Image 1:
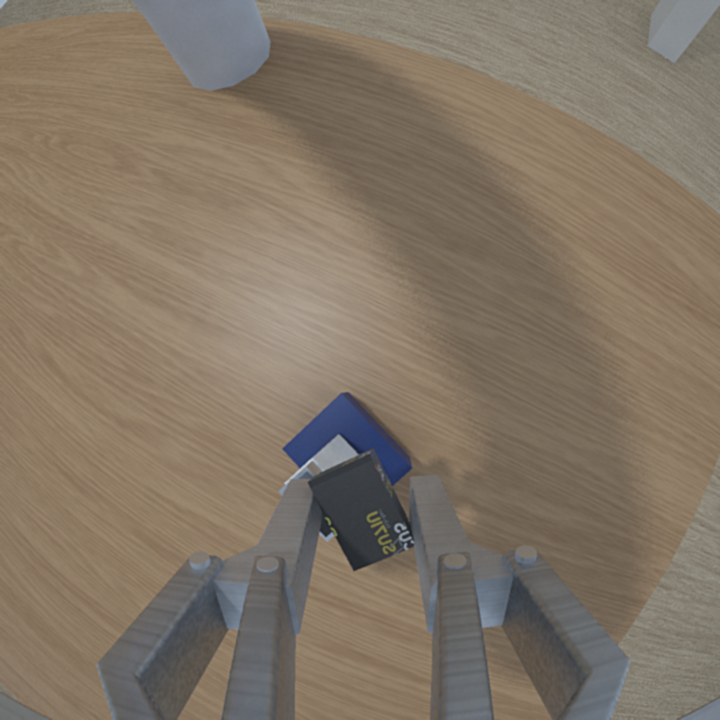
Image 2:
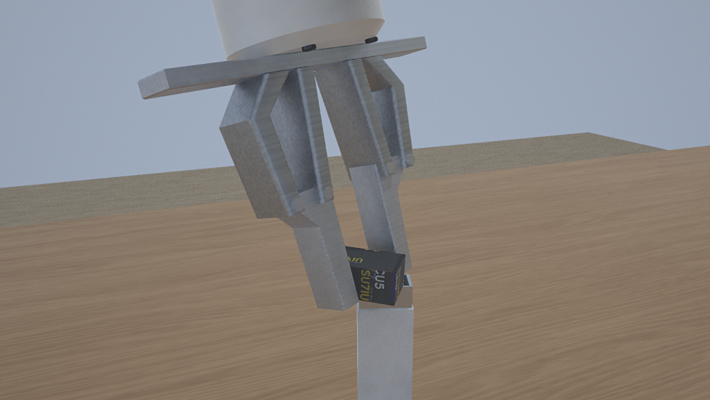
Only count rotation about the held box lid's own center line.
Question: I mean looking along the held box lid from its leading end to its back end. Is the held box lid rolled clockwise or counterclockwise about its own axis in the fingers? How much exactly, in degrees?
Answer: 24° clockwise
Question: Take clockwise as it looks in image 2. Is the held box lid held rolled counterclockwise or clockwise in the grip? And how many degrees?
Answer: 24° counterclockwise
